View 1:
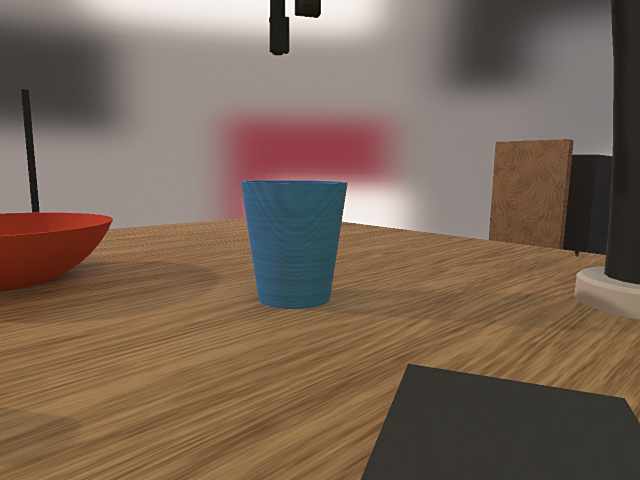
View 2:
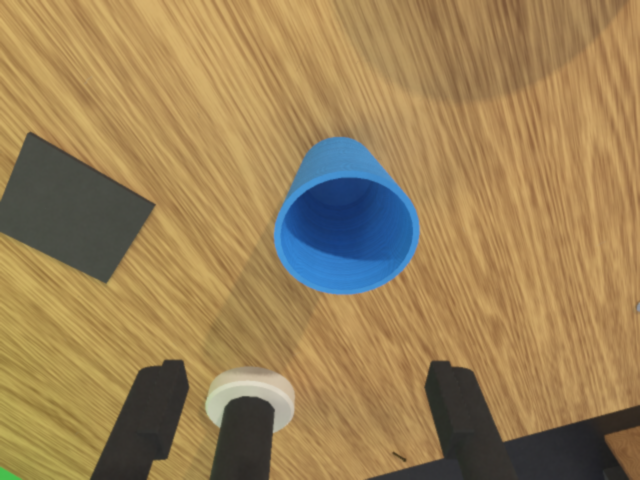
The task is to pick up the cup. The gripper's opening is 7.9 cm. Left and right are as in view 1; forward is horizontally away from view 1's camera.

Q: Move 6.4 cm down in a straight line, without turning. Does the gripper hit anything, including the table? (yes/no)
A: no
